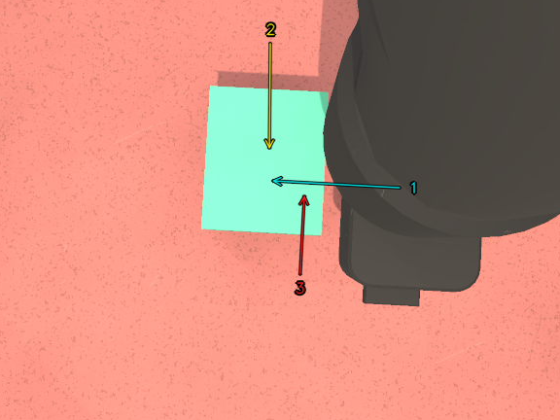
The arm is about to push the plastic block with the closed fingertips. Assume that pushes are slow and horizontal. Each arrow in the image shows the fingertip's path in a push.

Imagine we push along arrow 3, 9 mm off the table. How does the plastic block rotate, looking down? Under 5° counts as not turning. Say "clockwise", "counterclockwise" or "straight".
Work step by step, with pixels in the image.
The push goes from [300, 274] to [304, 196].
In the image, it goes mostly up.
The center of mass is at [266, 165].
The push's line passes right of the center of mass.
Pushing up, right of the center of mass, turns it counterclockwise.
Answer: counterclockwise
